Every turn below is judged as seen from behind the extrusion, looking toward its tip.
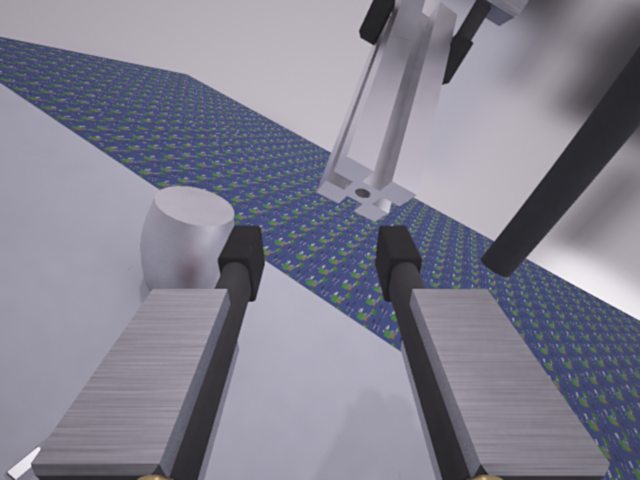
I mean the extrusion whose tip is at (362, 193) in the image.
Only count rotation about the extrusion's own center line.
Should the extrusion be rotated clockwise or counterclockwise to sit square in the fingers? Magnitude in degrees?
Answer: clockwise, 8.1°
